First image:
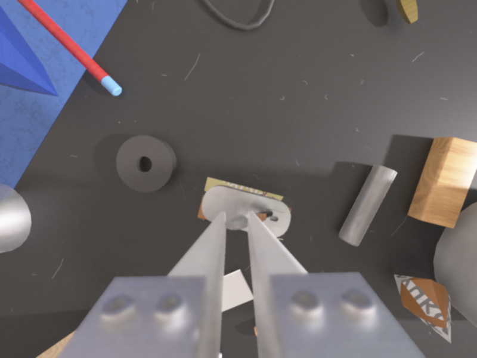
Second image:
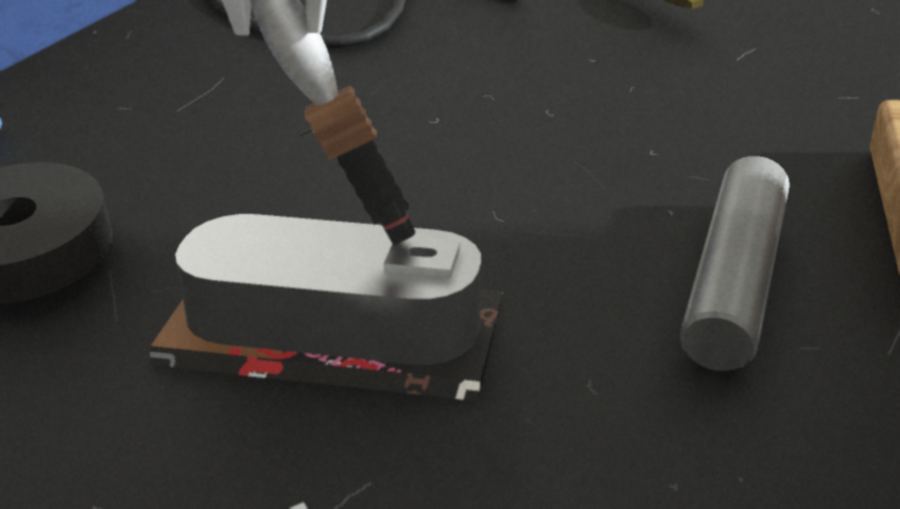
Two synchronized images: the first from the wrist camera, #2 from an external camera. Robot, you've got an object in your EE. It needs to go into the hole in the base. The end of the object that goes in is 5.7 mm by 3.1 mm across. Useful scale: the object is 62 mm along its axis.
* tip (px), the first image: [269, 213]
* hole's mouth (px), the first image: [274, 218]
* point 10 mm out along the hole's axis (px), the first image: [276, 221]
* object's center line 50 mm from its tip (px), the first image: [239, 221]
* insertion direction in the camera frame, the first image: [0.01, -0.03, 1.00]
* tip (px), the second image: [404, 237]
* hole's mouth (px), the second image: [422, 252]
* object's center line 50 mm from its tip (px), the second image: [286, 26]
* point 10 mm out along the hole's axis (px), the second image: [421, 209]
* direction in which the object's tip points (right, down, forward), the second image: [0.42, 0.79, 0.44]
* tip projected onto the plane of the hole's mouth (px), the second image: [404, 242]
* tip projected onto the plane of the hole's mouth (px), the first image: [269, 212]

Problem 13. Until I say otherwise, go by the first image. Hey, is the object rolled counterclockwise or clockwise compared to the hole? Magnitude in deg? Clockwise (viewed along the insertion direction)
counterclockwise, 15°

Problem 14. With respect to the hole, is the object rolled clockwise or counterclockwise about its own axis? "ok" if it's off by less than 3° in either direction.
counterclockwise

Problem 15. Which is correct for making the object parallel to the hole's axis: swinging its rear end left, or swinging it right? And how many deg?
right, 24°

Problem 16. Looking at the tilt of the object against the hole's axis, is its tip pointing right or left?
right

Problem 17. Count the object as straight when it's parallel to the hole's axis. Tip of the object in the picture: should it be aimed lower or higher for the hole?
higher

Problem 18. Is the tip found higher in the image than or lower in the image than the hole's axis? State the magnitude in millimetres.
higher, 4.1 mm

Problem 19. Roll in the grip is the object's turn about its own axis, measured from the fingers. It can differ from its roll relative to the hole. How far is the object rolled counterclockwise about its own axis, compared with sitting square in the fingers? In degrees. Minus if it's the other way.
-1
